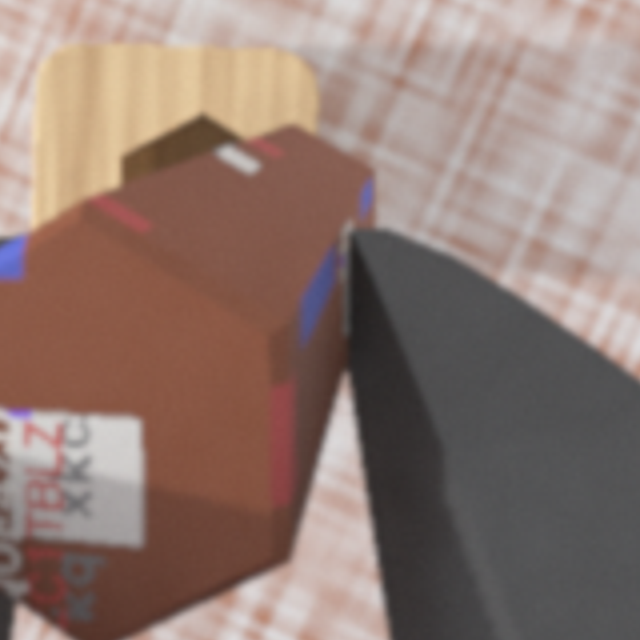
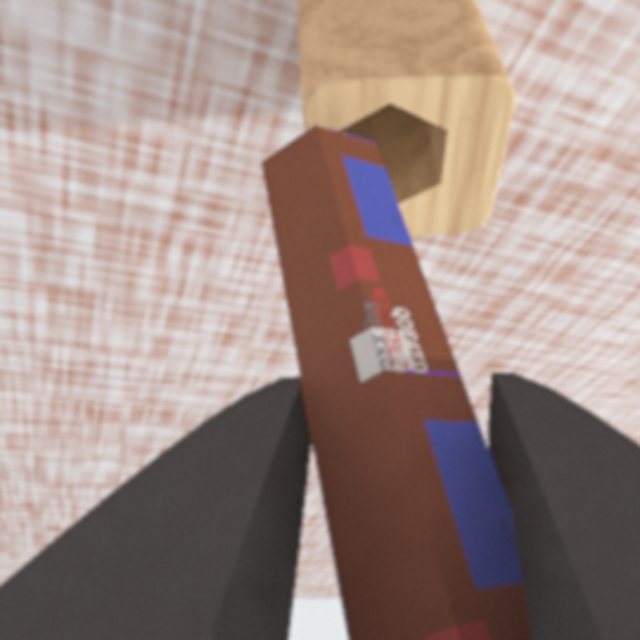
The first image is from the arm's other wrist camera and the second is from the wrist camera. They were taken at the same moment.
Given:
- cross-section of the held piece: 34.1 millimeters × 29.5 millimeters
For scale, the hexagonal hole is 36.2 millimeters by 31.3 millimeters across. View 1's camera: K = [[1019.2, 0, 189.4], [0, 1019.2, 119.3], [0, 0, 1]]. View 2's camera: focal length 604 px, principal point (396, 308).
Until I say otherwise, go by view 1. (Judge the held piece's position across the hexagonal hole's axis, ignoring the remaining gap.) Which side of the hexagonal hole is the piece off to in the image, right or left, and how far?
Right, 18 mm
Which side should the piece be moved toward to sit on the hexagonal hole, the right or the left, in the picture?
left
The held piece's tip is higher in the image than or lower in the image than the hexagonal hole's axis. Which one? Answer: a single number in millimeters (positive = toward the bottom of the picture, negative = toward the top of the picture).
+1
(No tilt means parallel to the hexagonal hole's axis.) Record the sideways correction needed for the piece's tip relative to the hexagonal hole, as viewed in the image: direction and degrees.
Left, 7°
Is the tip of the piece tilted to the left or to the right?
The tip is tilted to the right.
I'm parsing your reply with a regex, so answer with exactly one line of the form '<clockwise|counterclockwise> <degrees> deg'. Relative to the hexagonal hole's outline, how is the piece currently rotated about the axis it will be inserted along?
counterclockwise 3 deg
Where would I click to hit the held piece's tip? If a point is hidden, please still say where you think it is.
(295, 213)
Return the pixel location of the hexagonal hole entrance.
(199, 206)
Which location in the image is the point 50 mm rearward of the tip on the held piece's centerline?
(248, 262)
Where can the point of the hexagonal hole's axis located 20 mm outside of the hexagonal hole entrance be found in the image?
(188, 222)
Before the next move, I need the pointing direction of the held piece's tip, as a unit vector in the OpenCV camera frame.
[0.23, -0.05, 0.97]
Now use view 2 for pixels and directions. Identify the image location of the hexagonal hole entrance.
(388, 160)
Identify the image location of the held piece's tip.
(322, 175)
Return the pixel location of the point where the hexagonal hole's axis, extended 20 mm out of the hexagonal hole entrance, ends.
(397, 211)
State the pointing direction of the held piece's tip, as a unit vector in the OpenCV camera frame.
[-0.25, -0.77, 0.58]
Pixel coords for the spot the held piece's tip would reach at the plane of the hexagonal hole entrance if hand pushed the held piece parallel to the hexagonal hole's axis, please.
(321, 164)
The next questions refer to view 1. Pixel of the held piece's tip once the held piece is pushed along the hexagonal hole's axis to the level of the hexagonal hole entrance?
(295, 210)
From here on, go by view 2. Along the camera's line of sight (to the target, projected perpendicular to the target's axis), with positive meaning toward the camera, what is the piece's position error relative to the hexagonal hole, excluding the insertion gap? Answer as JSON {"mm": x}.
{"mm": 2}
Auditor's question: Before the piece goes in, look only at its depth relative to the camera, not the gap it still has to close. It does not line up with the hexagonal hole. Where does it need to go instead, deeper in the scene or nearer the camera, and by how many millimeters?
Deeper in the scene, 2 mm
